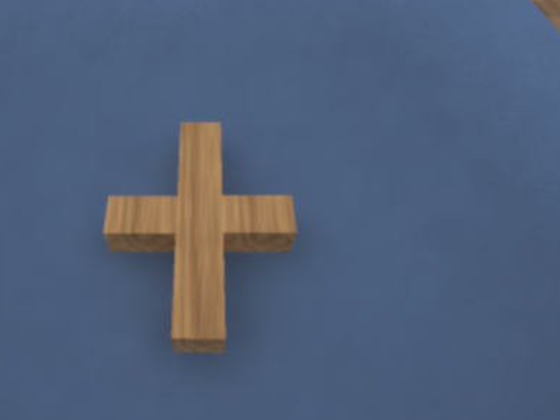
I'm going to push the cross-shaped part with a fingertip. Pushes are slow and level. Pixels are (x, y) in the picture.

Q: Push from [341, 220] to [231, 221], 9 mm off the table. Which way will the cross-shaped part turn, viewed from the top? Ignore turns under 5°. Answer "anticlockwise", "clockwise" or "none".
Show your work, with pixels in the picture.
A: In the picture, it goes mostly left.
The center of mass is at [199, 224].
The push's line passes through the center of mass.
Pushing left, through the center of mass, slides it with almost no turn.
Answer: none
